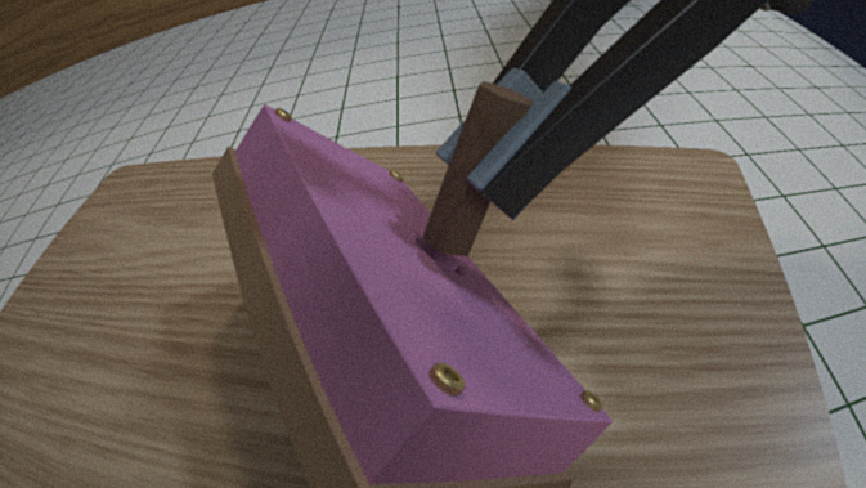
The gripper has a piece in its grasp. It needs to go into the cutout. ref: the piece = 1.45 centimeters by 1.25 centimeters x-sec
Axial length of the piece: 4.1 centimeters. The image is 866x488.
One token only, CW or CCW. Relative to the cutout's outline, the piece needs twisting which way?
CCW
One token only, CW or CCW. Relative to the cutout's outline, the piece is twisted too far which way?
CW
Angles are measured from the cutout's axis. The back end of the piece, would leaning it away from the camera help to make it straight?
Yes
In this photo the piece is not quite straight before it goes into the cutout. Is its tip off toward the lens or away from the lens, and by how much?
Away from the lens, 16.5°
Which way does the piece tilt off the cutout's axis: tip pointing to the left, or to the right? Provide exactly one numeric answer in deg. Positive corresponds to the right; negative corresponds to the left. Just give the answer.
14.5
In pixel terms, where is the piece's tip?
(448, 241)
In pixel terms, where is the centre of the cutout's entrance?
(439, 254)
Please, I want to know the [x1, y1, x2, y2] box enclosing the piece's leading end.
[423, 227, 472, 256]
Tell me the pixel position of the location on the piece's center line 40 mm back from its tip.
(504, 98)
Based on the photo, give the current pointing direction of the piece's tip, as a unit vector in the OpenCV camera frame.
[-0.35, 0.82, 0.46]
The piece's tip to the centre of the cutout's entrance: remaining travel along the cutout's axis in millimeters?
4.3 mm
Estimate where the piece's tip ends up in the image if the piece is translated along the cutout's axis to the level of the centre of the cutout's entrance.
(438, 254)
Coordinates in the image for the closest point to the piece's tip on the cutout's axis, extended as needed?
(449, 242)
